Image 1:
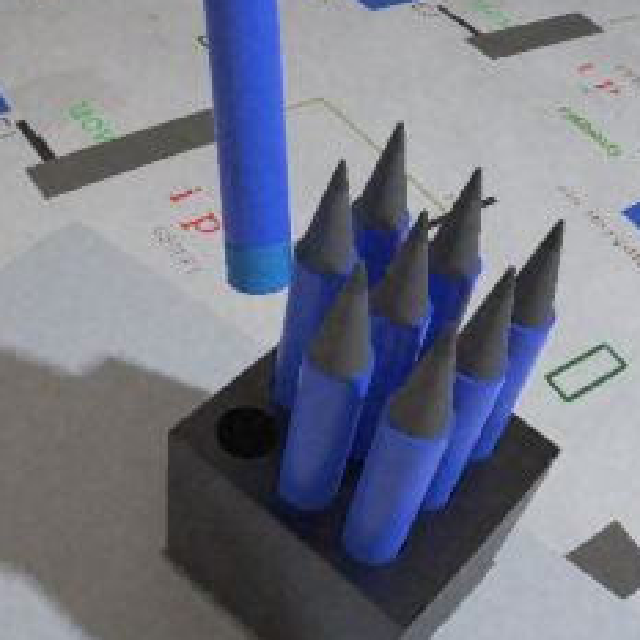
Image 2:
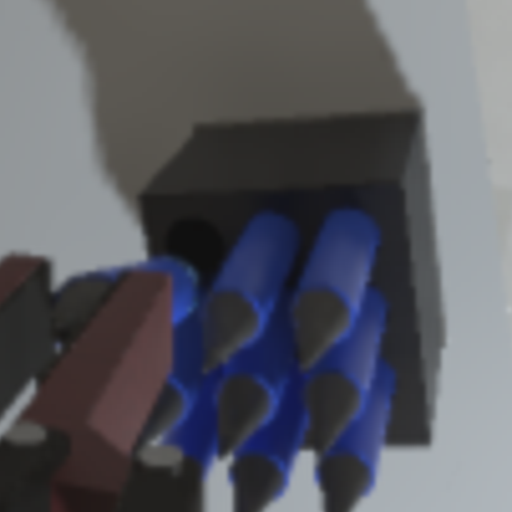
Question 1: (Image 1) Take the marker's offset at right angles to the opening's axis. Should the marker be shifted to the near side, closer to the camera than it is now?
Yes
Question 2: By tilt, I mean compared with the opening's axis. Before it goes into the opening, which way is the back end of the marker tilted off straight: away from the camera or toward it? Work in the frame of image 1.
The back end is tilted 19° away from the camera.
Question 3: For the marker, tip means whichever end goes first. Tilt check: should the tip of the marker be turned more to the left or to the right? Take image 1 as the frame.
left
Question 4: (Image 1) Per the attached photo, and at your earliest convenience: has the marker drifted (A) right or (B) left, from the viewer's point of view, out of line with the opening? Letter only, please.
B
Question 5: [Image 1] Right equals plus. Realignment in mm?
1.4 mm
